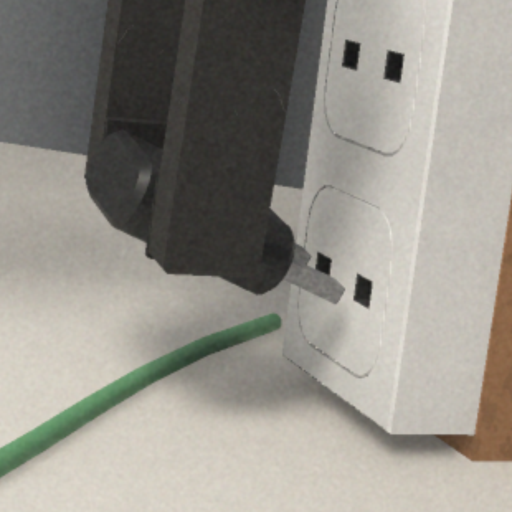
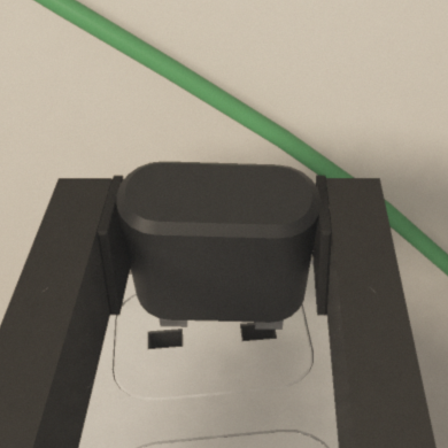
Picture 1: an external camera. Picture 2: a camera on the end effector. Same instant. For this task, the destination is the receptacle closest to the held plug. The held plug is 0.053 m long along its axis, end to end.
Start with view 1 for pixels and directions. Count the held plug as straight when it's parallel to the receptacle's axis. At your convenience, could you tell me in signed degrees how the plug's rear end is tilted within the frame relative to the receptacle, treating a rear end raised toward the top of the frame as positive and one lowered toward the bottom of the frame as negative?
+21°

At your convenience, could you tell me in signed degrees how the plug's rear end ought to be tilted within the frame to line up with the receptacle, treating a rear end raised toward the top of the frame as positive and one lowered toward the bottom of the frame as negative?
-21°

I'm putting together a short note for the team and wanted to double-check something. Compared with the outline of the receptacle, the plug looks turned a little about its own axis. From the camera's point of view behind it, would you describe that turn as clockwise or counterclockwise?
Clockwise

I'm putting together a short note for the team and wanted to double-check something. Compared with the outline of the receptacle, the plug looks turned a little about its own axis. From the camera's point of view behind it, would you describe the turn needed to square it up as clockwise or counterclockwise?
Counterclockwise

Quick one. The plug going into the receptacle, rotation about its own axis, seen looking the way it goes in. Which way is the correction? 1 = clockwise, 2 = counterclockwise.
2

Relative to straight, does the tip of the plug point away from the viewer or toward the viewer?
away

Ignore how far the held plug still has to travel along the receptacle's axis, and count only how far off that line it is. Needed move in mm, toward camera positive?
2.4 mm

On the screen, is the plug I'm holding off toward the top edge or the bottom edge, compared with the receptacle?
top

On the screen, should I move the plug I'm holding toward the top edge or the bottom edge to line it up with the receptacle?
bottom
